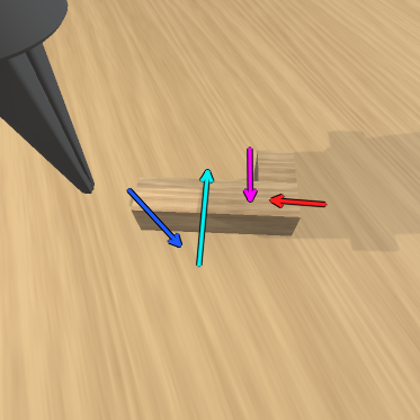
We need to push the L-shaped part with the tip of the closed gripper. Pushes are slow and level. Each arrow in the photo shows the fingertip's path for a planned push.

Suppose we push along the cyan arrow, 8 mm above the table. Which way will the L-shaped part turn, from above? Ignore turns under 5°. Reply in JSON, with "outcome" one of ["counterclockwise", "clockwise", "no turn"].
{"outcome": "clockwise"}
